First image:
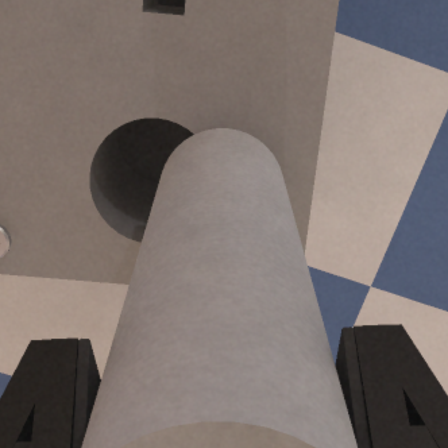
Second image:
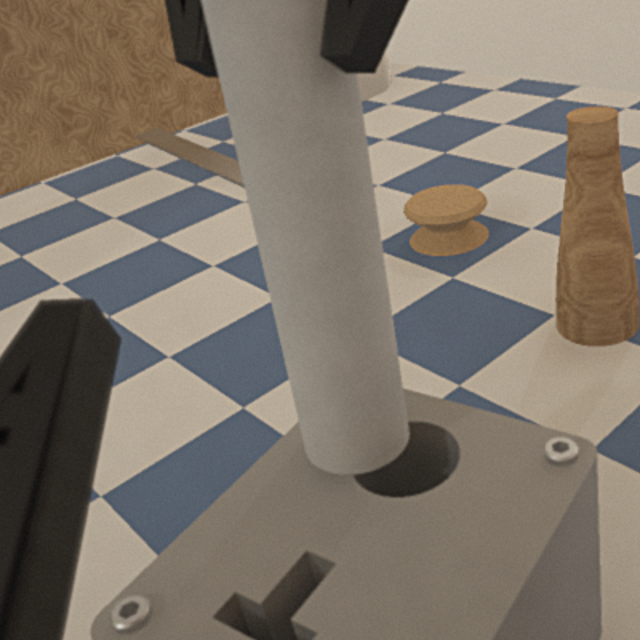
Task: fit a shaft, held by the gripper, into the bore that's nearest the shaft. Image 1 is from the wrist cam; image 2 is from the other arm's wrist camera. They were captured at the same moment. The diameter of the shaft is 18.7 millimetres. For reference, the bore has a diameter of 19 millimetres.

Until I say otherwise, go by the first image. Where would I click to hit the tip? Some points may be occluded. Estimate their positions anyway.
(221, 191)
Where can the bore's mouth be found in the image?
(152, 182)
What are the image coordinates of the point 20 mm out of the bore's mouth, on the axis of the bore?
(143, 215)
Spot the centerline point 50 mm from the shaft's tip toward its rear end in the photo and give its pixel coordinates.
(220, 316)
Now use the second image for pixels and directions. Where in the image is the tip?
(357, 438)
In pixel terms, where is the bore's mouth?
(405, 457)
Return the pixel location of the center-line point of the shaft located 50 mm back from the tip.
(307, 175)
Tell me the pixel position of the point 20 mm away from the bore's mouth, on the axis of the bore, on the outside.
(387, 362)
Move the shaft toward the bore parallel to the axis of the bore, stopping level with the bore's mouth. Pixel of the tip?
(357, 440)
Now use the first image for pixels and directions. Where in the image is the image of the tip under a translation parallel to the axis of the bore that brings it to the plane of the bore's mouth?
(221, 190)
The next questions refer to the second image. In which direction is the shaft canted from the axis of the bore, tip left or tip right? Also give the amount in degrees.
Left, 2°
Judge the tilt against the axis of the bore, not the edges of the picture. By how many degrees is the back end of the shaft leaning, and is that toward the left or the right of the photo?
2°, toward the right.
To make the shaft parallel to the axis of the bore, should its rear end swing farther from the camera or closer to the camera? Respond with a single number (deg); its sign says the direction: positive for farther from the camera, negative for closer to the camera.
0
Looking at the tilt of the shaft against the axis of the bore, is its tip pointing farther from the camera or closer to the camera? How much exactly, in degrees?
0°
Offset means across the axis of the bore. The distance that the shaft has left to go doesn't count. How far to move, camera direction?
7.2 mm toward the camera.
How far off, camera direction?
7.2 mm too far from the camera.
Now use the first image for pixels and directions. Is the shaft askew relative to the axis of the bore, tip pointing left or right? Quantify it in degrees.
Right, 1°
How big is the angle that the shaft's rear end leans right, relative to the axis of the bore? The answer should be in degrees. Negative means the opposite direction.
-1
